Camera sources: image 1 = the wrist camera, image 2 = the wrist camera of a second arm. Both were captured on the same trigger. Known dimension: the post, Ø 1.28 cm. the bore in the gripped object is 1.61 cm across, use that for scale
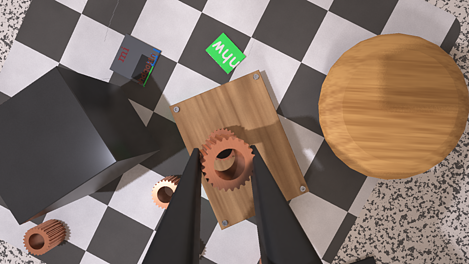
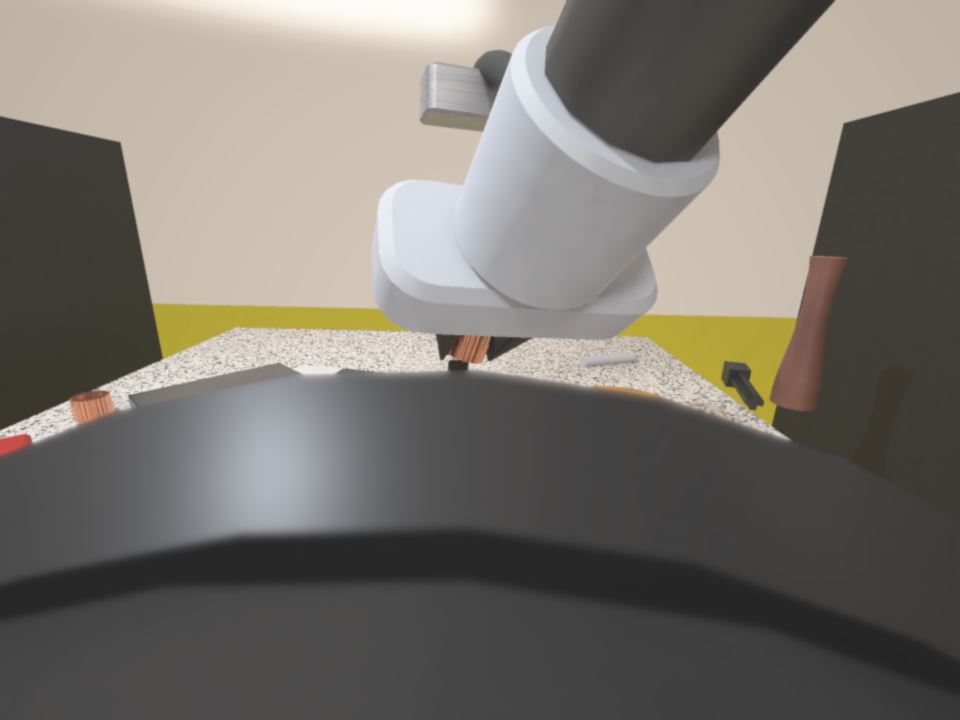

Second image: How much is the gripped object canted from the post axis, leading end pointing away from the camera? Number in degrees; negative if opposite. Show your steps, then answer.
If it were straight, the gripped object would be seen about 77° from end-on
It's seen about 75° from end-on
Its tail end leans 77 - 75 = 2° toward the camera, so its leading end points away from the camera
So: 2
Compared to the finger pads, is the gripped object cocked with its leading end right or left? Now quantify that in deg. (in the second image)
13° left
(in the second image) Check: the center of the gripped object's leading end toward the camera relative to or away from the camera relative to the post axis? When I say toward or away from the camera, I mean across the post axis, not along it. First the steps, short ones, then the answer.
Leading end at (461, 354), post at (458, 361)
Gap along the axis ≈ 5.9 mm
Pushed straight on, it lands at (460, 364)
Its miss has a component of 1.9 px toward the camera
Scale that way ≈ 0.4 px/mm
Offset = 1.9 / 0.4 = 4.7 mm
So: Toward
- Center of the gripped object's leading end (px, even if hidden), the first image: (221, 157)
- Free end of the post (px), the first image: (221, 148)
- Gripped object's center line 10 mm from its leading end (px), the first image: (225, 160)
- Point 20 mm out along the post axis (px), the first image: (221, 150)
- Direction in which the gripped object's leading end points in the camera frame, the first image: [-0.27, -0.09, 0.96]
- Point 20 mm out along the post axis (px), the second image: (461, 330)
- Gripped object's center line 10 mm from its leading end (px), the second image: (466, 339)
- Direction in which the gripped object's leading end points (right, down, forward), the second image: [-0.33, 0.91, 0.25]
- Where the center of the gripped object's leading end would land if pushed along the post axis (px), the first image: (221, 156)
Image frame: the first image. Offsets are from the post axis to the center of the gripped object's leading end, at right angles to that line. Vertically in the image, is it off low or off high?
Low
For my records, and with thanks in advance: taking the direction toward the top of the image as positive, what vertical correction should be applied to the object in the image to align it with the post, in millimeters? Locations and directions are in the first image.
+4.8 mm
